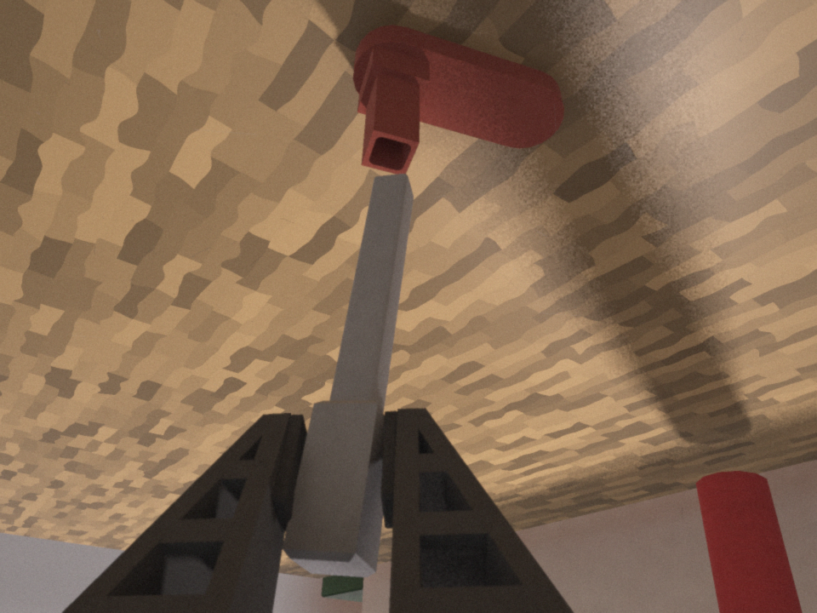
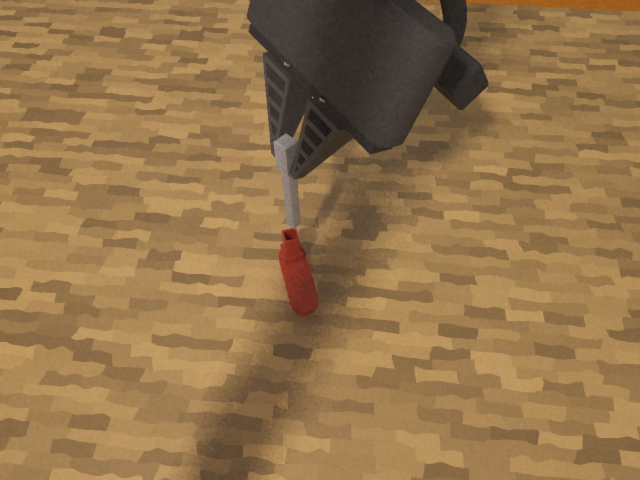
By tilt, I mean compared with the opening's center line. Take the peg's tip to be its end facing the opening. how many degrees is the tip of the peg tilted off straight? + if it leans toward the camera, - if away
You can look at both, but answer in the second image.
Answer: +5.3°

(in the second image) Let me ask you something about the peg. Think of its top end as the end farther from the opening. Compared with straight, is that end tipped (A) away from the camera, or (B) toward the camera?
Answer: A

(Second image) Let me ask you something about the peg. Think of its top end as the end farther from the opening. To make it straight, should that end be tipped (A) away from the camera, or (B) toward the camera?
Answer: B

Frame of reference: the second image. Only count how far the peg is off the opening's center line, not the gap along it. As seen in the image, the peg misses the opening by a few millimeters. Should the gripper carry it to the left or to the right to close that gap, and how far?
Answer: To the left, 3.4 mm

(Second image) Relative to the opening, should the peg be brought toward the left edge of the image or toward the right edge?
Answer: It should be brought toward the left edge.

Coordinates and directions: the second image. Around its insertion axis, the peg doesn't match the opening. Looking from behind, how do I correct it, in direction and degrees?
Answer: Clockwise by 30.9°

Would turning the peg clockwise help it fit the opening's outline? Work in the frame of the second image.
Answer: Yes.

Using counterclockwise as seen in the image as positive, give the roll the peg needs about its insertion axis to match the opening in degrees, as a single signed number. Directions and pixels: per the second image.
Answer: -30.9

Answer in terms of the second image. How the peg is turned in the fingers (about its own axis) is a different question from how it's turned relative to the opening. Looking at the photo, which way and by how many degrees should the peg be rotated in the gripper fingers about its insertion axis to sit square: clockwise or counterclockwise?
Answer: clockwise, 9.5°

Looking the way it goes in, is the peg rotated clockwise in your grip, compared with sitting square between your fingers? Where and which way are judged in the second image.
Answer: No
